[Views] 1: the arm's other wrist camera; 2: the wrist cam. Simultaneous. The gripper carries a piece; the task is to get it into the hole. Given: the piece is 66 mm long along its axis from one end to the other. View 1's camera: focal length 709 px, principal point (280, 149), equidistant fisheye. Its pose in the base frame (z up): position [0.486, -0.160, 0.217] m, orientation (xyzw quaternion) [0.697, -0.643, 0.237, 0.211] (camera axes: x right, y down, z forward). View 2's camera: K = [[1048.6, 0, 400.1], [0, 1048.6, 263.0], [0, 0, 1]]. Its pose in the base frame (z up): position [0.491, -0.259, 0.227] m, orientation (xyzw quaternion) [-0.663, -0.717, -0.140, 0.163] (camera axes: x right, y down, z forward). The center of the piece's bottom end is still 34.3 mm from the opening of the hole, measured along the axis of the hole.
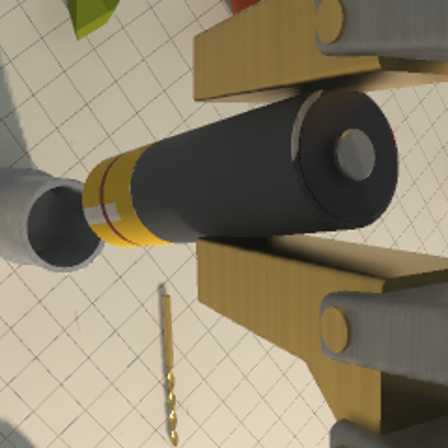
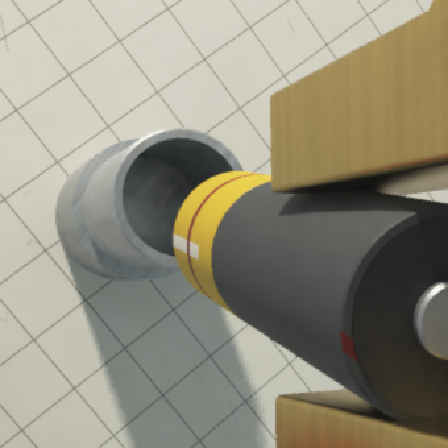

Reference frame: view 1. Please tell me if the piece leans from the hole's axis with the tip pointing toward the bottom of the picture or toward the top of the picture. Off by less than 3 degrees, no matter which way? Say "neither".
Down

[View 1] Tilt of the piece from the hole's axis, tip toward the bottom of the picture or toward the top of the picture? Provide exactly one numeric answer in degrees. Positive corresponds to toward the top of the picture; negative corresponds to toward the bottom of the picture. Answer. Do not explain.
-7.9
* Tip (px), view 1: (123, 201)
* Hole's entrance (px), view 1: (65, 226)
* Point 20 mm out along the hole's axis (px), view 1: (96, 234)
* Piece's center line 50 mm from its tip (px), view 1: (277, 170)
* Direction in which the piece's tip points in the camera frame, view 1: [-0.61, 0.15, 0.78]
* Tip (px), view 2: (239, 237)
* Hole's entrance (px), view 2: (182, 197)
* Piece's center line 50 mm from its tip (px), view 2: (377, 291)
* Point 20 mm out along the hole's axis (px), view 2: (213, 187)
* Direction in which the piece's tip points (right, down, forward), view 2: [-0.40, -0.12, 0.91]
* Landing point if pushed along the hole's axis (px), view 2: (181, 245)
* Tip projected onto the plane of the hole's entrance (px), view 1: (65, 193)

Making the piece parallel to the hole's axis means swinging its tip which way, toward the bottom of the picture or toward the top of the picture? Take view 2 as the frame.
Down

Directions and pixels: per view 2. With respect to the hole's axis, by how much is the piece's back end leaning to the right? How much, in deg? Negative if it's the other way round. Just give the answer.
-1.0

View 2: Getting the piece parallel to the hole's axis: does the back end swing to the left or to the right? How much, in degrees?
Right, 1.0 degrees
